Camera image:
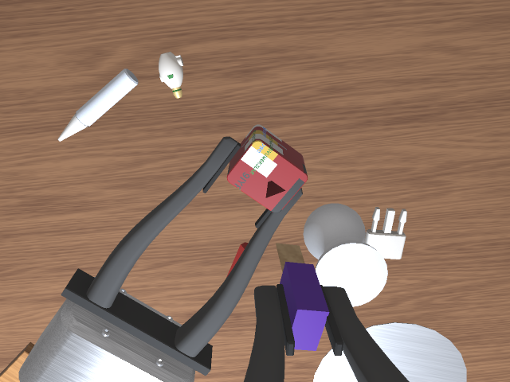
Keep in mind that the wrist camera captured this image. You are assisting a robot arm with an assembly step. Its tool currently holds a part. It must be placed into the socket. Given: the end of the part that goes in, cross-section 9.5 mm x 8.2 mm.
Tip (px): [285, 249]
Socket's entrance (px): [273, 189]
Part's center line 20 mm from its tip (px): [294, 282]
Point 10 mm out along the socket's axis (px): [273, 197]
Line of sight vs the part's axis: 36 deg
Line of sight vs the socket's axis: 24 deg
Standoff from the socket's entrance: 50.8 mm
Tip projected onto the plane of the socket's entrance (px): [280, 195]

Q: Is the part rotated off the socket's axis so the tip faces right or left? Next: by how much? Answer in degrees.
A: 6 deg left

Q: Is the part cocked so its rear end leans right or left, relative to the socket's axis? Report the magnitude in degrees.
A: 6 deg right

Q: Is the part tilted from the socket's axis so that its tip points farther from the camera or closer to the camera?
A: Closer

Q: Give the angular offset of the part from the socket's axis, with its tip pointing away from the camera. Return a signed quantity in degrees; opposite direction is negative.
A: -5

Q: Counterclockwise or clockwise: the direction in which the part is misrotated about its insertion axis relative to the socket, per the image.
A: counterclockwise

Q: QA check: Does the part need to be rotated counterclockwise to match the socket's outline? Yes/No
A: No

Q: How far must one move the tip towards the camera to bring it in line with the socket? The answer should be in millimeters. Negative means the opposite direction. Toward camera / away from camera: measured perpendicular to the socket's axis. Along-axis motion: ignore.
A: 3.7
